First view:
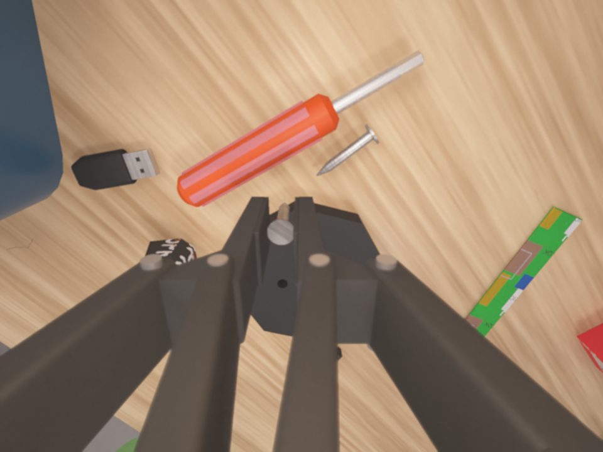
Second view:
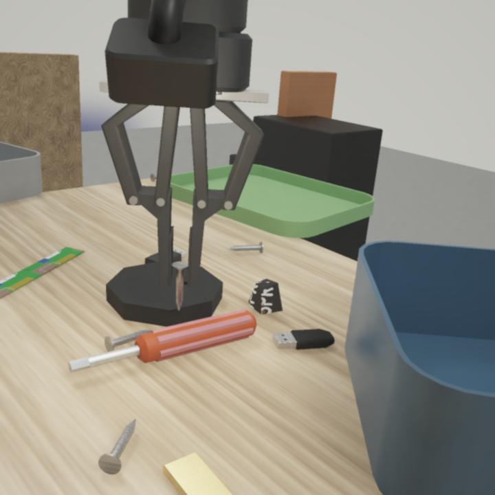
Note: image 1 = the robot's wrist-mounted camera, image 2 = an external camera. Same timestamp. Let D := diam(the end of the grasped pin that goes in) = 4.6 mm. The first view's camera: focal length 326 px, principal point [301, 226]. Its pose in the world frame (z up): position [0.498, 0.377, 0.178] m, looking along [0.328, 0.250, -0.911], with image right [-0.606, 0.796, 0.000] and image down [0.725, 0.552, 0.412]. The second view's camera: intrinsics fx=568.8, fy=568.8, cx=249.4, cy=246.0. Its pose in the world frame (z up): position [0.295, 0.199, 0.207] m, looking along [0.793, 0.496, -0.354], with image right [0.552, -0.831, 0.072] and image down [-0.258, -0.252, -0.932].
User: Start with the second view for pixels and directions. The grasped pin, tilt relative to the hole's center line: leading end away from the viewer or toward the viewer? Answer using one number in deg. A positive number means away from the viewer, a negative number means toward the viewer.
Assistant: 0
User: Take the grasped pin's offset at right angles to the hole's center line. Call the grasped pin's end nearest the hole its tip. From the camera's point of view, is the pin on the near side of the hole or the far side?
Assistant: The near side.
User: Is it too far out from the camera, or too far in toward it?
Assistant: Too far in toward the camera, 44.3 mm.
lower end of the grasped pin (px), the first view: [285, 202]
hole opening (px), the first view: [282, 283]
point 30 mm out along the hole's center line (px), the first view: [278, 324]
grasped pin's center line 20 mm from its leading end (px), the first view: [282, 220]
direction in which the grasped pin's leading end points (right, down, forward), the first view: [0.00, -0.41, 0.91]
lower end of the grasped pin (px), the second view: [178, 310]
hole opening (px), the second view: [185, 283]
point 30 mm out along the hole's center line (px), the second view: [186, 243]
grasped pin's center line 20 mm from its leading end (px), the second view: [179, 281]
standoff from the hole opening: 1.8 mm
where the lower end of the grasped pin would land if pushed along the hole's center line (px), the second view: [178, 312]
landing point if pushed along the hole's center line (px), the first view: [285, 201]
